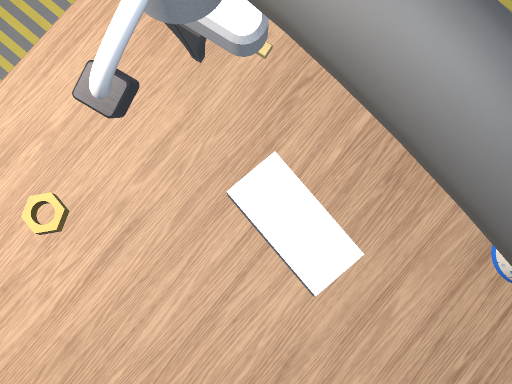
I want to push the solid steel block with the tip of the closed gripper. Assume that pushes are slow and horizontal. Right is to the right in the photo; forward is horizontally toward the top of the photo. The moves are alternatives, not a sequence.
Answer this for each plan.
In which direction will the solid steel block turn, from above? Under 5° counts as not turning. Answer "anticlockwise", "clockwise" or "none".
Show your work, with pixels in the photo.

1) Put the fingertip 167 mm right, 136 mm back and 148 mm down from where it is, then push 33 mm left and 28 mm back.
Center of mass: [294, 224]
Path: [376, 236] to [343, 264]
Looking along the push, its line passes 62 mm left of the center of mass.
Pushing on the left turns it clockwise.
Answer: clockwise

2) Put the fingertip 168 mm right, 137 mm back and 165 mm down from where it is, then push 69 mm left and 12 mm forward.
Center of mass: [294, 224]
Path: [374, 239] to [307, 227]
The line of the push goes through the center of mass.
The fingertip meets that side 50° from head-on, so it slides along it, and the force ends up left of the center of mass.
That turns it clockwise.
Answer: clockwise

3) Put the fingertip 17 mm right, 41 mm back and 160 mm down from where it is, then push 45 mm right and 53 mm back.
Center of mass: [294, 224]
Path: [226, 145] to [269, 196]
The line of the push goes through the center of mass.
That leaves almost no lever to turn it.
Answer: none
